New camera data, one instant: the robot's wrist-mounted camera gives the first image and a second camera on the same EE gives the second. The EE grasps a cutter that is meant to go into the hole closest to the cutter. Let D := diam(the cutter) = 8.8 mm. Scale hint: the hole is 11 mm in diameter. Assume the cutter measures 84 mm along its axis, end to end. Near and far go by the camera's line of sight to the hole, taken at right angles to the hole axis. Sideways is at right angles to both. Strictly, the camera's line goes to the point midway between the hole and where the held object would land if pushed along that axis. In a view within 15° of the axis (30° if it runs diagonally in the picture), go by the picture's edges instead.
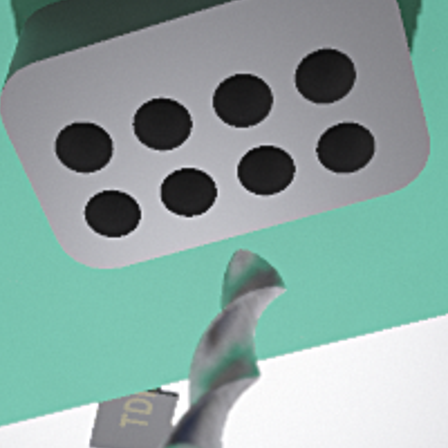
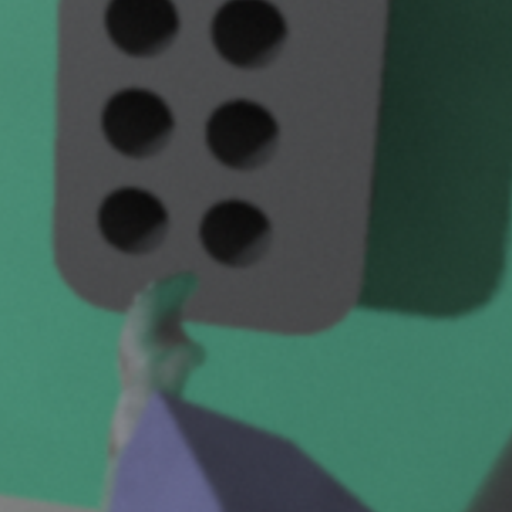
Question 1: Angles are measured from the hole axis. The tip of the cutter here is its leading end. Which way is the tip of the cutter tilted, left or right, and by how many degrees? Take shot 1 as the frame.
Right, 11.4 degrees
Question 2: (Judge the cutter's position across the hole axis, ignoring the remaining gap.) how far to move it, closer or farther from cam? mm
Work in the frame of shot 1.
closer, 1.0 mm
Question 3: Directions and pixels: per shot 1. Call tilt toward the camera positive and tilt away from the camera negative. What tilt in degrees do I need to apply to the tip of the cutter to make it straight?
+8.4°
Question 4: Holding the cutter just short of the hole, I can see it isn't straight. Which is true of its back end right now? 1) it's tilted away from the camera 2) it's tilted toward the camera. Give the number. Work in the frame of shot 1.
2
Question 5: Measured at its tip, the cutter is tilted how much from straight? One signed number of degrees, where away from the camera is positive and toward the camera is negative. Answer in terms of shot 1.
+8.4°
